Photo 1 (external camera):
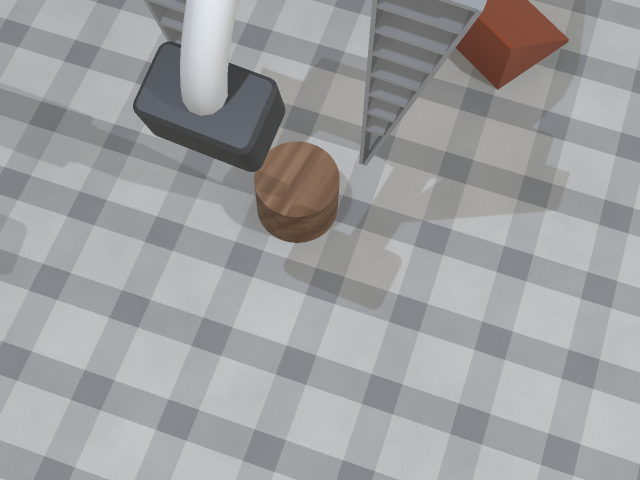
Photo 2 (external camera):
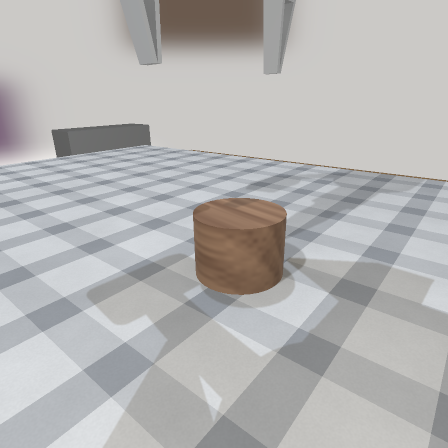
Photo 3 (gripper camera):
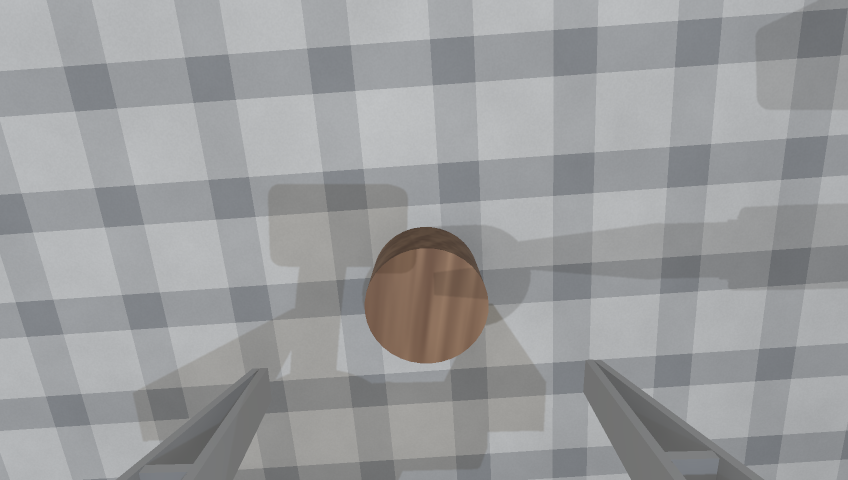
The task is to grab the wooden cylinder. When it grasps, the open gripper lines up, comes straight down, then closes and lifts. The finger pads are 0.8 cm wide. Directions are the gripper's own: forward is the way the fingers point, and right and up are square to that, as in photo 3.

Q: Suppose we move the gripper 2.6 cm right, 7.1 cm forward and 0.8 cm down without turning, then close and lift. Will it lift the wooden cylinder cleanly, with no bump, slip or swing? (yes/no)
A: no

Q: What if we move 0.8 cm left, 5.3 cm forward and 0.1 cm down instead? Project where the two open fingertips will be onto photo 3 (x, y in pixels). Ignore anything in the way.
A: (297, 296) and (504, 291)

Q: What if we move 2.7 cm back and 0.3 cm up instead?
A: (215, 460) and (642, 449)

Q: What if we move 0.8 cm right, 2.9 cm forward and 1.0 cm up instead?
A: (327, 290) and (578, 283)

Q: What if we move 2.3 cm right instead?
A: (375, 381) and (690, 373)

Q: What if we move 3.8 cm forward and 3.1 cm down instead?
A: (317, 403) and (534, 398)

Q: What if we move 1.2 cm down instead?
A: (275, 431) and (580, 423)

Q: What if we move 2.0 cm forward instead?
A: (294, 341) and (557, 334)
